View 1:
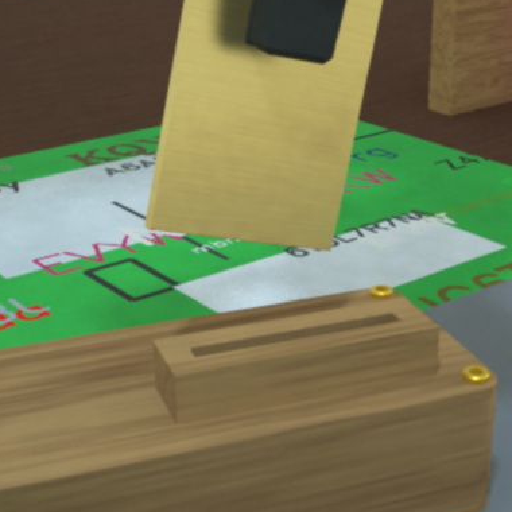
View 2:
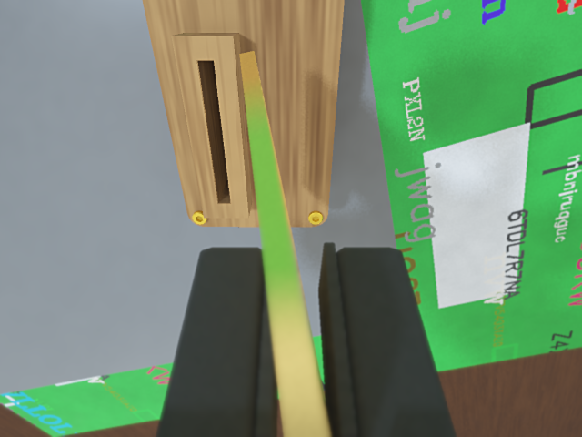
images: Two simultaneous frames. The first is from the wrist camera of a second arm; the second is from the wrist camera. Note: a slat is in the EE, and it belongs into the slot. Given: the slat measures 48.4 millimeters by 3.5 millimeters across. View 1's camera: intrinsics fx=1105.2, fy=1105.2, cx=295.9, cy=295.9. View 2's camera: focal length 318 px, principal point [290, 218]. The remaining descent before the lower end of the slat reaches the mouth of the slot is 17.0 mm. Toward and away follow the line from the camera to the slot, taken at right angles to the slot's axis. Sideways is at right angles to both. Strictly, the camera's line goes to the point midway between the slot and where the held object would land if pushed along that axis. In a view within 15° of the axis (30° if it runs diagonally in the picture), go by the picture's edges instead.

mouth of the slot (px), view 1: [297, 333]
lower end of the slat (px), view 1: [241, 239]
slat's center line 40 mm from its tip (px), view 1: [274, 67]
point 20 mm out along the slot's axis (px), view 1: [297, 251]
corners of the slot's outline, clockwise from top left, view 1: [189, 347], [392, 312], [401, 320], [195, 356]
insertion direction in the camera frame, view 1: [0.00, 0.91, 0.41]
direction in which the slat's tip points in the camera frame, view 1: [-0.20, 0.97, 0.17]
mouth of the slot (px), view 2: [216, 141]
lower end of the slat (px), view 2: [266, 139]
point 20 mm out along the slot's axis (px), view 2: [202, 164]
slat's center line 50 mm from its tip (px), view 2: [294, 297]
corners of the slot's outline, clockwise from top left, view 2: [197, 60], [213, 60], [230, 203], [218, 203]
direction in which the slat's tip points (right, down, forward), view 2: [-0.15, -0.75, 0.65]
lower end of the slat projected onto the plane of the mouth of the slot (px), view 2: [269, 121]
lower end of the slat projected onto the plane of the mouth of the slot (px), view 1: [243, 306]
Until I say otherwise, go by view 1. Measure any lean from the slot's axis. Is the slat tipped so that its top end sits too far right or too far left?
right
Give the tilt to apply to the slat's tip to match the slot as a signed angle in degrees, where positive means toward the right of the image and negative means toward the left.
+12°
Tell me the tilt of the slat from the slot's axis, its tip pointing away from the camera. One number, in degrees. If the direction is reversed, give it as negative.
-14
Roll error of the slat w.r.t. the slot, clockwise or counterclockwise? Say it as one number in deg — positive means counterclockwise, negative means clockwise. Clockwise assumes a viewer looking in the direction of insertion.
9
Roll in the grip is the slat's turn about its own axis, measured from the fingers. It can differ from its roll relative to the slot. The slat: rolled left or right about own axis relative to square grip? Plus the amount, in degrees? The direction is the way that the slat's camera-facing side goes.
right, 7°
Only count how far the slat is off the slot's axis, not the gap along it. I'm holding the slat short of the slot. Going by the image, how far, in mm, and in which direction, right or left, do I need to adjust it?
12.6 mm, right
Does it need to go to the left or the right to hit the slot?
right
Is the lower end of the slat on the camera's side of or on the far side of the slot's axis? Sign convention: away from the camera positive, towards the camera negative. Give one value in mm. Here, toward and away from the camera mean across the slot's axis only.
15.3
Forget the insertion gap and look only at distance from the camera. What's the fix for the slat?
Move it toward the camera.
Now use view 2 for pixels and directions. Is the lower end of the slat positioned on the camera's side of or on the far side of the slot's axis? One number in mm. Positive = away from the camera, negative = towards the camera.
-14.1
